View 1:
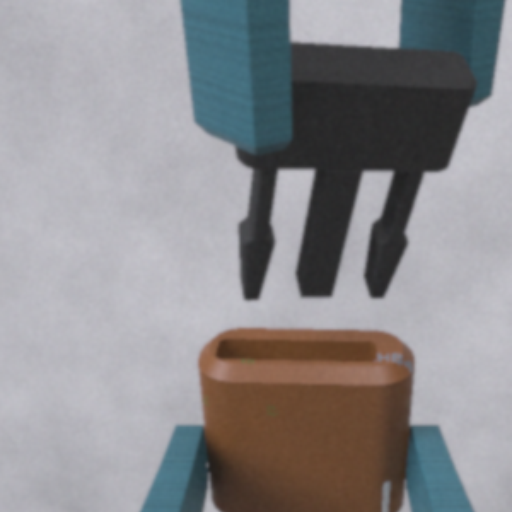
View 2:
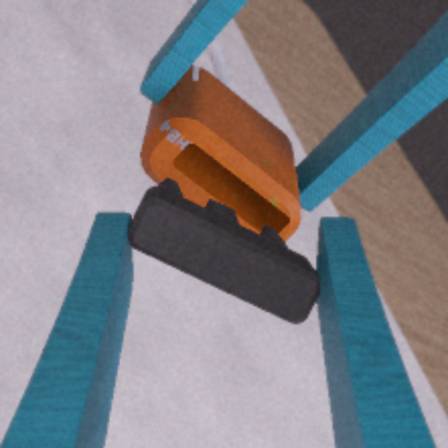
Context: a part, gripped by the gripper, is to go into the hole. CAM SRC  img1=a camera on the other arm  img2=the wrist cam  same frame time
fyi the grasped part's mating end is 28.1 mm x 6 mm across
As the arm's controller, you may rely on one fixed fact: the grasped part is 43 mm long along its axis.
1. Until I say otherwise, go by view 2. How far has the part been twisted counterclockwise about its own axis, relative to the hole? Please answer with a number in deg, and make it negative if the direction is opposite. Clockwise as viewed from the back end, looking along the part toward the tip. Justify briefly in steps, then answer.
Across its tip, its midline runs from (159, 189) to (270, 243)
Matched to the hole, that would run from (168, 177) to (261, 255)
So it's rolled about 14° counterclockwise
Answer: +14
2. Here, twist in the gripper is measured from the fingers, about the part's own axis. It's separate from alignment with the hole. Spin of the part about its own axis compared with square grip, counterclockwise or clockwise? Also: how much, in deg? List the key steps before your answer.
Across its tip, its midline runs from (159, 189) to (270, 243)
Square in the fingers, that would run from (153, 215) to (276, 217)
So it's rolled about 25° clockwise
Answer: clockwise, 25 degrees
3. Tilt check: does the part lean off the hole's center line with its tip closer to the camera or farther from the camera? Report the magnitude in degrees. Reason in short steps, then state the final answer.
If it were straight, the part would be seen about 29° from end-on
It's seen about 10° from end-on
Its back end leans 29 - 10 = 19° closer to the camera, so its tip points farther from the camera
Answer: farther, 19 degrees
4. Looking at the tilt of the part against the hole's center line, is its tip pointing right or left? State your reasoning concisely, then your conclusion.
Tip at (215, 216)
30 mm back along its center line: (222, 246)
If it were straight, that would be at (211, 300)
The difference has a component of 9.3 px right
At about 5.74 px/mm, that's 9.3 / 5.74 = 1.6 mm
Its back end leans asin(1.6 / 30) = 3° that way, so its tip points left
Answer: left
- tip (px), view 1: (313, 287)
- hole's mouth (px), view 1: (296, 350)
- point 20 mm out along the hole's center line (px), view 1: (294, 249)
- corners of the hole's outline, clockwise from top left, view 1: (219, 338), (376, 341), (377, 362), (214, 358)
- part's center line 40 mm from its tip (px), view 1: (358, 79)
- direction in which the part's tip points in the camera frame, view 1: [-0.15, 0.64, 0.75]
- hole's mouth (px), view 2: (232, 192)
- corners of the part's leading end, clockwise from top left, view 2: (166, 176), (276, 230), (263, 255), (153, 202)
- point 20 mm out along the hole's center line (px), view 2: (231, 239)
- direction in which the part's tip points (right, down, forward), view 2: [-0.06, -0.09, 0.99]
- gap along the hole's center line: 12.0 mm
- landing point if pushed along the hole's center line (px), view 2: (216, 189)
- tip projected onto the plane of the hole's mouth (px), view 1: (313, 345)
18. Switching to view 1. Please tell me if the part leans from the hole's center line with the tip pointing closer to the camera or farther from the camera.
farther
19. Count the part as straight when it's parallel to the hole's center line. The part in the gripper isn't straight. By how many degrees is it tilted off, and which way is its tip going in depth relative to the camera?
18°, tip away from the camera
